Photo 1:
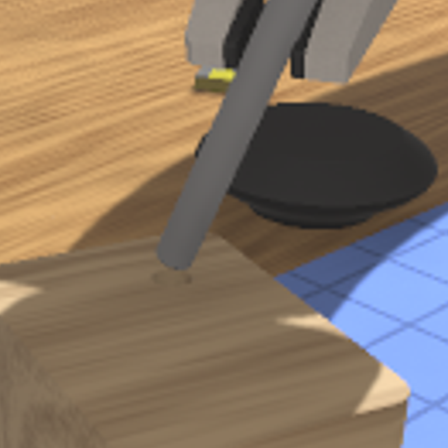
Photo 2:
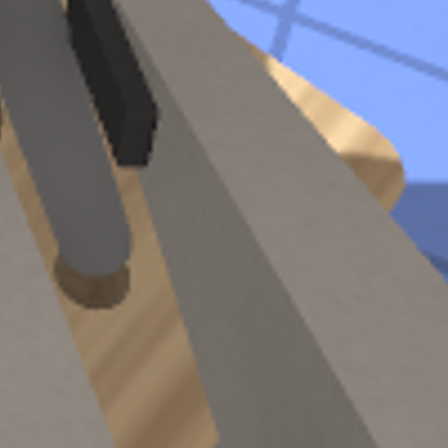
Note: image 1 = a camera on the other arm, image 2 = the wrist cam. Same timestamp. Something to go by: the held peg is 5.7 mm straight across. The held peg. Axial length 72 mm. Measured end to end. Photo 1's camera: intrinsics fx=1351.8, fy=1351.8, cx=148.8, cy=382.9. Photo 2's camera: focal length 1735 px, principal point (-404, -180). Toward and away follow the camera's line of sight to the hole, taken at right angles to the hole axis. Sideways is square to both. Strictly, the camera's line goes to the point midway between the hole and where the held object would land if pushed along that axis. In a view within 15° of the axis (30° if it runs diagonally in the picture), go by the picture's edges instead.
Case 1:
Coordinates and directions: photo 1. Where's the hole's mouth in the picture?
(172, 277)

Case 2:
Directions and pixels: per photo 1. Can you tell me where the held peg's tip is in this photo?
(172, 260)

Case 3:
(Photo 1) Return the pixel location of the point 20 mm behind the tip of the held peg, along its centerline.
(224, 146)

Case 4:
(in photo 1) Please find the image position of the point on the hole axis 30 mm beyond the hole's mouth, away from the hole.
(180, 79)

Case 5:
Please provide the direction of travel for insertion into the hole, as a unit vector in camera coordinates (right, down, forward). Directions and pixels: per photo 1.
[-0.03, 0.86, 0.51]

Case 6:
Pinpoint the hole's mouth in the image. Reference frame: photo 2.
(92, 274)

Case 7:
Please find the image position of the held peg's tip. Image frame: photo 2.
(96, 244)

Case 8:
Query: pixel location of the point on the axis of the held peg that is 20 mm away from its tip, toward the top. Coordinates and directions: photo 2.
(55, 125)

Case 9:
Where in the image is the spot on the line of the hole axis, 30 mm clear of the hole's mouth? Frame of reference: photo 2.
(194, 89)

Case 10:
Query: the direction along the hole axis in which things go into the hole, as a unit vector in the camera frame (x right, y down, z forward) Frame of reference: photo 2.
[0.00, 0.61, 0.79]

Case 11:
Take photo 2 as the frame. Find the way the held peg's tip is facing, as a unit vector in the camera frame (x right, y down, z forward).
[0.35, 0.60, 0.72]

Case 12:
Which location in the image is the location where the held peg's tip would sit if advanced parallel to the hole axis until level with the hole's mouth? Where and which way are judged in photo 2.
(87, 262)

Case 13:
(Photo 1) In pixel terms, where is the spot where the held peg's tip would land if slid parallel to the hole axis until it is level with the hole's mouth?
(171, 280)

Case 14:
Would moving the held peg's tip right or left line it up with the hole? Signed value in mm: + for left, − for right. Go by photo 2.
-1

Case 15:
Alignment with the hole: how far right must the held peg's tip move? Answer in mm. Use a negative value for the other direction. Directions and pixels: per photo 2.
1

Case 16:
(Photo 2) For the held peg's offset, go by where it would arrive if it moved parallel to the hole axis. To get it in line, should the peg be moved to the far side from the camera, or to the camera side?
To the camera side, 1 mm.

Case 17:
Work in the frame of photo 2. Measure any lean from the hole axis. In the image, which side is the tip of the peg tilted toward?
Right

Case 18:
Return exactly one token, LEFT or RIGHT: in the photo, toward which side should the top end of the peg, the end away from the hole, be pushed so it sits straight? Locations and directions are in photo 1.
LEFT

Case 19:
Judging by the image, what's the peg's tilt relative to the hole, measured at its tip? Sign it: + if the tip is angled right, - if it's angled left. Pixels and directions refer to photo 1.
-19°

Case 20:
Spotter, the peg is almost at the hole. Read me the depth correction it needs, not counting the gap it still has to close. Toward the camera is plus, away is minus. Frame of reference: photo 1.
-1 mm

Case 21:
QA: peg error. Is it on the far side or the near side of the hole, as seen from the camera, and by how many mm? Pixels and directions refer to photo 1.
Near side, 1 mm
